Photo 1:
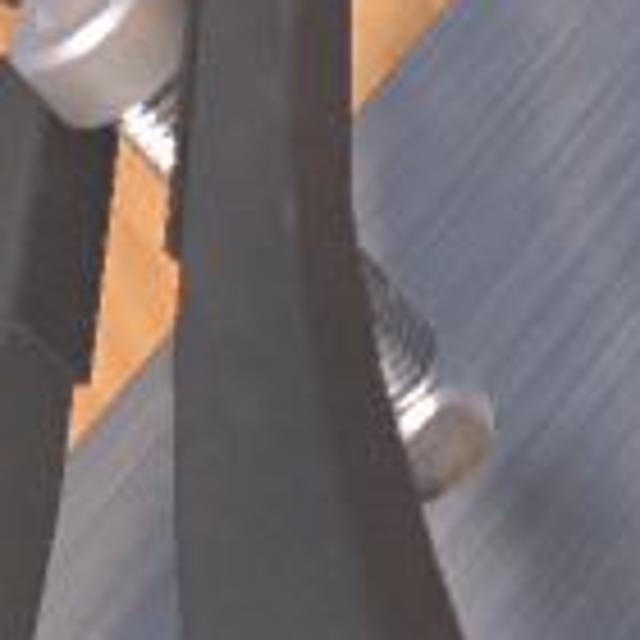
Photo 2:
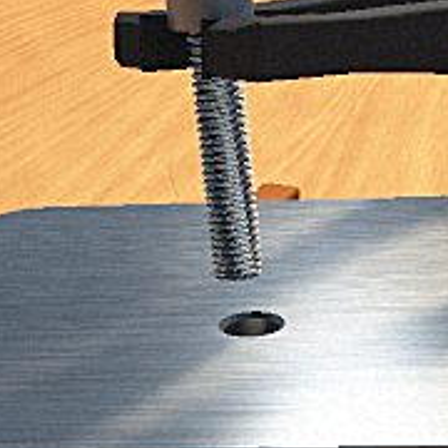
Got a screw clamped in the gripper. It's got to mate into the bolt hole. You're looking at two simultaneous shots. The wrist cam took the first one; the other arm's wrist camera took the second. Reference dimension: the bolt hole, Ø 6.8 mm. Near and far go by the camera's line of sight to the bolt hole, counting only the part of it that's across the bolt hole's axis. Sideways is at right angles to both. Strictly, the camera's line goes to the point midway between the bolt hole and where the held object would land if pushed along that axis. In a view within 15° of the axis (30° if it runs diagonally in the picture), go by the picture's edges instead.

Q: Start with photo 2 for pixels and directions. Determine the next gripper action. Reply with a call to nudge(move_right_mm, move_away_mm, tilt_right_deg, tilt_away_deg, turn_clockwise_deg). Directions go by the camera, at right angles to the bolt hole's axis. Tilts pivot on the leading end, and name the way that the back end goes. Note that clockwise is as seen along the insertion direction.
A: nudge(1.2, -1.1, 2, -3, 0)
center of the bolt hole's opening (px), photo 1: (437, 443)
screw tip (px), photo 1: (401, 371)
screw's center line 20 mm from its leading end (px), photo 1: (208, 150)
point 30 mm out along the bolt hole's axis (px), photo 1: (121, 124)
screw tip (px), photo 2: (237, 273)
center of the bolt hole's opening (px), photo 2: (251, 324)
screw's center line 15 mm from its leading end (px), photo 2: (224, 144)
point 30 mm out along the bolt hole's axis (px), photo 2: (235, 62)
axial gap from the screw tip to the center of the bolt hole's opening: 6.0 mm
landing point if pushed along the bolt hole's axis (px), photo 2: (241, 321)
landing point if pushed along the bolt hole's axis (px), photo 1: (460, 431)
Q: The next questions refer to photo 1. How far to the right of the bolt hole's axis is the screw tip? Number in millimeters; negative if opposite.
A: 1.4
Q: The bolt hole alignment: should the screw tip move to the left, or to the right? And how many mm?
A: 1.4 mm left
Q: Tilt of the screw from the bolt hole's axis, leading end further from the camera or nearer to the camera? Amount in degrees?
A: 3° further
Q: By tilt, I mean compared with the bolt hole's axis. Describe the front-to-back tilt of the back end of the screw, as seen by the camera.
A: Leaning toward the camera
